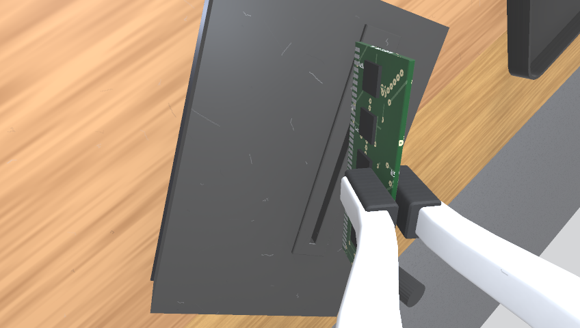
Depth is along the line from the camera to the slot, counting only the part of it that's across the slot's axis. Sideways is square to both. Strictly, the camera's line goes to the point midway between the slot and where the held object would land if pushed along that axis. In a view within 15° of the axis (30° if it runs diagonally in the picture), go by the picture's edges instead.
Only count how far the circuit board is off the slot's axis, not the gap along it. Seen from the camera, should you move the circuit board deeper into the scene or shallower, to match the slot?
Deeper
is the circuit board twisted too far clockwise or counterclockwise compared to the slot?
counterclockwise
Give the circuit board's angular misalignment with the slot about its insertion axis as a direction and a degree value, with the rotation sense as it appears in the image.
anticlockwise 19 deg
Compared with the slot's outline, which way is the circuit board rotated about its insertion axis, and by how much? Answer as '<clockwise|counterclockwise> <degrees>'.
counterclockwise 19
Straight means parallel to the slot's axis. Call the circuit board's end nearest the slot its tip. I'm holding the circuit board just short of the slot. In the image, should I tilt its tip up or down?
Down
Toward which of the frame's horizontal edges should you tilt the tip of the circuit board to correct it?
Toward the bottom edge
